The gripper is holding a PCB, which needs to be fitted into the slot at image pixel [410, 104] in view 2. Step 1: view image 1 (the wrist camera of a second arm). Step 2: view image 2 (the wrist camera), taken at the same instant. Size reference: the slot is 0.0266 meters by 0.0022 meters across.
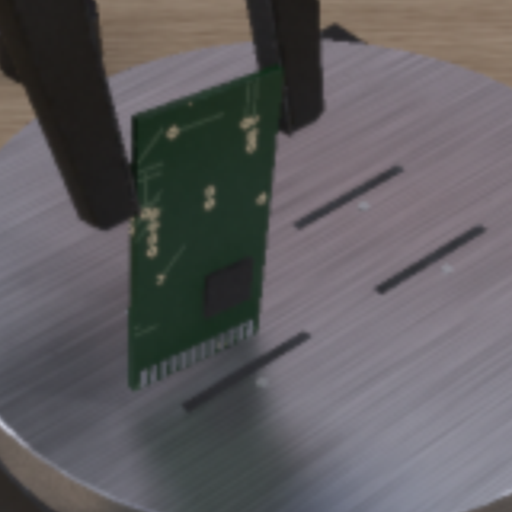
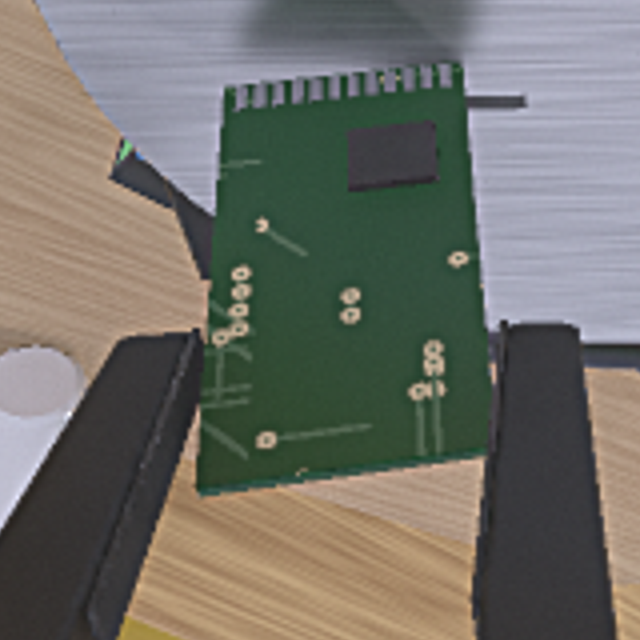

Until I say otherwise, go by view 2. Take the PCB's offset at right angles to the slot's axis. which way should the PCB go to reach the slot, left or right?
right
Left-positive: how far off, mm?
7.6 mm
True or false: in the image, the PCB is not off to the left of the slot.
False
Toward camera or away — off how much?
4.4 mm toward the camera.
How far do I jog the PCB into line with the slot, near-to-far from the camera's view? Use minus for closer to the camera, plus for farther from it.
+4.4 mm
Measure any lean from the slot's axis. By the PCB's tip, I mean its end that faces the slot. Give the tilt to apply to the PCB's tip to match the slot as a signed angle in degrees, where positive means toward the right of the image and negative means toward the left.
+7°
